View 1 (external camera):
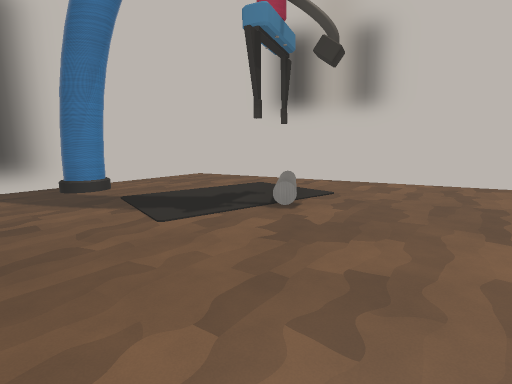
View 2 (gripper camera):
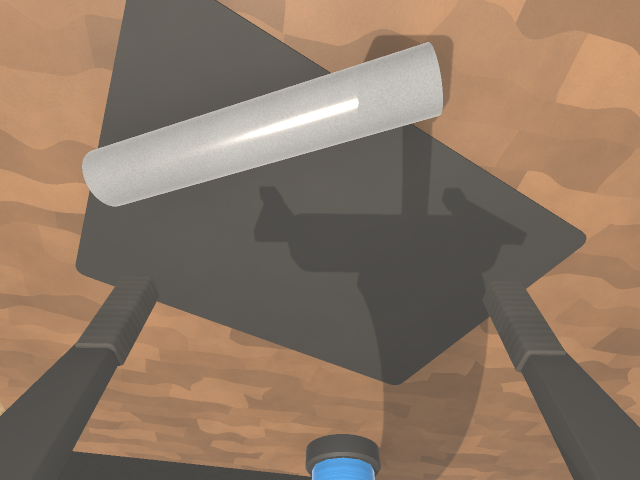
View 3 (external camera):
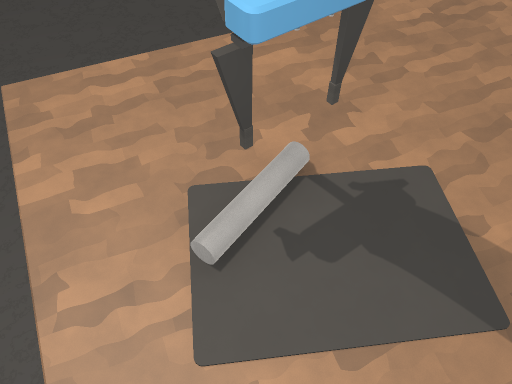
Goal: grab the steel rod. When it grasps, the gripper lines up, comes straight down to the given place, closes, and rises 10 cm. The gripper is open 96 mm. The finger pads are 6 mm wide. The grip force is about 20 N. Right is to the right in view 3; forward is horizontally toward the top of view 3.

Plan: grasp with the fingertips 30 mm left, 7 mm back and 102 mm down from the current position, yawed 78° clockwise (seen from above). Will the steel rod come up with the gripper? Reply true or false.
true
